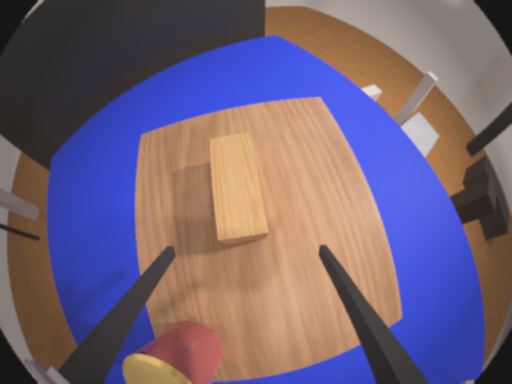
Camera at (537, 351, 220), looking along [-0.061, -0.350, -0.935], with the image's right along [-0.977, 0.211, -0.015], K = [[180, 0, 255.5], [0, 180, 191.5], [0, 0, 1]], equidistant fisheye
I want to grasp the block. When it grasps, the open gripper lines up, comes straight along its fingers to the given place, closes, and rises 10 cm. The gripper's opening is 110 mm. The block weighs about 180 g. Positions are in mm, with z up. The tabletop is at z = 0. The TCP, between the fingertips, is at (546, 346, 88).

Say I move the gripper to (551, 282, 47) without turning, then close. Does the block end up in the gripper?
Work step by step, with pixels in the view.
Open fingertips: (182, 193) and (284, 191)
Their height above the table: 47 mm
Way in: clear.
The fingers overlap it by 8 mm from their tips.
Width at the pads: 49 mm
Once gripped, the pads press on it about 5° from head-on.
Weight: about 180 g
Center of mass: (237, 188)
The pads can hold that.
Answer: Yes.

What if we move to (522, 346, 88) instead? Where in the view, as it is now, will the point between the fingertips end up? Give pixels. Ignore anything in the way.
(276, 246)

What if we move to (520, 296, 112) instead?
(265, 169)

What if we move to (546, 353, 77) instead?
(248, 261)

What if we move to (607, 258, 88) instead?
(163, 166)

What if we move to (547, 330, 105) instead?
(236, 227)

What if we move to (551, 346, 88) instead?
(238, 254)

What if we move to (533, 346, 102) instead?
(263, 248)

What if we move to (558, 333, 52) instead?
(232, 243)
